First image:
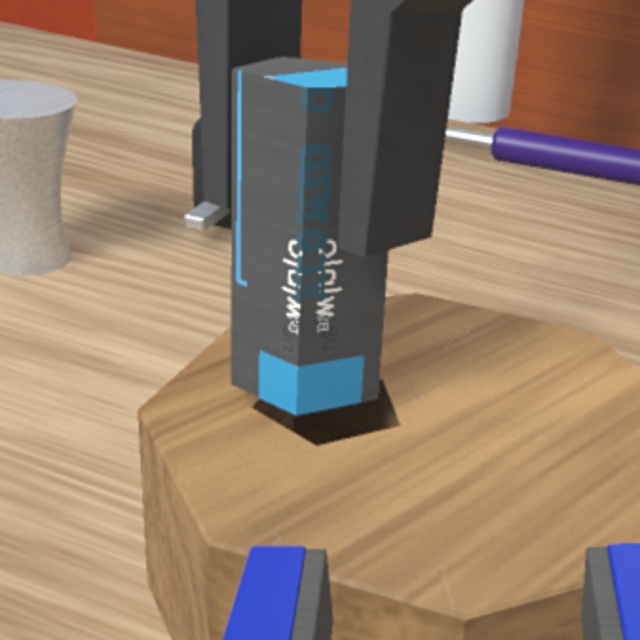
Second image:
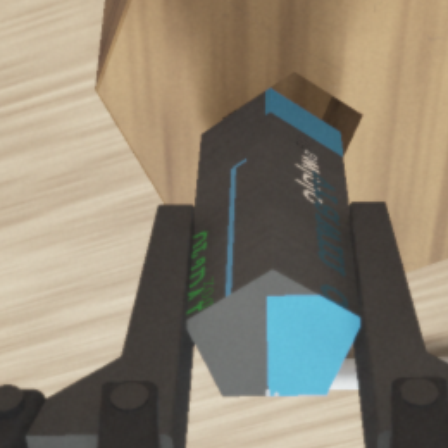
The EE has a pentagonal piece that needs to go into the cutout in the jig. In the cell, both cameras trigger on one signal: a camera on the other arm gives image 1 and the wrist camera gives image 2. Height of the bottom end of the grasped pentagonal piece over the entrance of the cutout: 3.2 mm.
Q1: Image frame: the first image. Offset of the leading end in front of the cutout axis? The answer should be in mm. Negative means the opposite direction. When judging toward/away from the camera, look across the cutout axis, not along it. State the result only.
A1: -1.9
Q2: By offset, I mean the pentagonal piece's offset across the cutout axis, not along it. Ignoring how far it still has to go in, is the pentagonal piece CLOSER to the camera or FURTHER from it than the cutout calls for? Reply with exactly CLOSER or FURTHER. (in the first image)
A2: FURTHER
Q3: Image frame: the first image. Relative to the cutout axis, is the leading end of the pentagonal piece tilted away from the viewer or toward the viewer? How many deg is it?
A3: Toward, 5°
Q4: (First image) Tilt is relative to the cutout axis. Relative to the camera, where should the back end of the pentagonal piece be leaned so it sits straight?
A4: Toward the camera
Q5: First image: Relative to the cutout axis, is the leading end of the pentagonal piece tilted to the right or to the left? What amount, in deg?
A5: 0°
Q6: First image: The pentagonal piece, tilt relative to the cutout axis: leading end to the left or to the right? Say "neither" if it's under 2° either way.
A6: neither
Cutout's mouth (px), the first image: (329, 404)
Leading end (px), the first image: (307, 381)
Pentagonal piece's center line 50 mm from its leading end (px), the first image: (319, 89)
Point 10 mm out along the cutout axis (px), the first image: (332, 354)
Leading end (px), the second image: (271, 152)
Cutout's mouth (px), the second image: (292, 136)
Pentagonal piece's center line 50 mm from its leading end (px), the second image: (273, 330)
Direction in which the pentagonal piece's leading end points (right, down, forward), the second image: [-0.01, -0.61, 0.79]
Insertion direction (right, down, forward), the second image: [-0.08, -0.66, 0.75]
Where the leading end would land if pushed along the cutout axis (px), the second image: (269, 142)
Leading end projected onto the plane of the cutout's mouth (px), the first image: (307, 397)
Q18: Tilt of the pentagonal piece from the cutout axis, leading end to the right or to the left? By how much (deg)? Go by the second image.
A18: Right, 3°
